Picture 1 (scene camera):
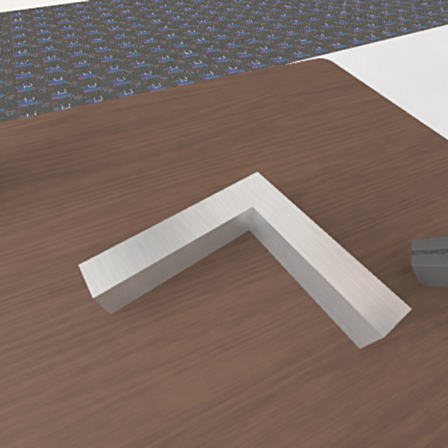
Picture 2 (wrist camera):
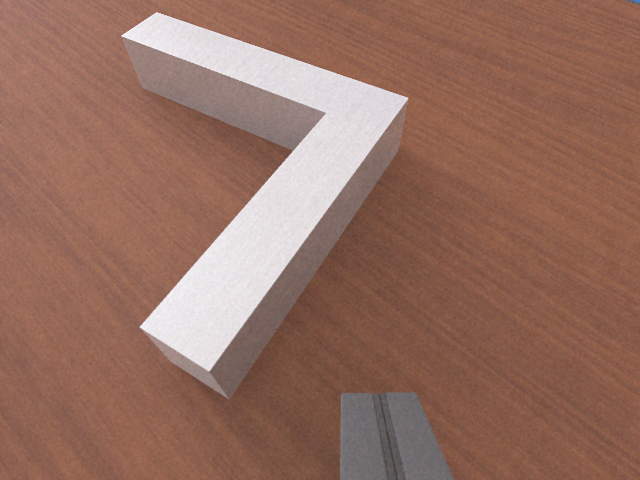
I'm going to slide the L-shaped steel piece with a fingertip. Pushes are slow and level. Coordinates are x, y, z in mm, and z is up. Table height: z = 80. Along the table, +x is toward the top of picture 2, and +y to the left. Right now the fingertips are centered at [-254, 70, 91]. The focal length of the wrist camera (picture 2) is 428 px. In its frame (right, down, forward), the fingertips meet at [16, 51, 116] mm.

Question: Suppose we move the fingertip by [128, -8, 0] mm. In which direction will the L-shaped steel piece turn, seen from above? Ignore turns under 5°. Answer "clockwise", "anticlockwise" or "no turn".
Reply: anticlockwise
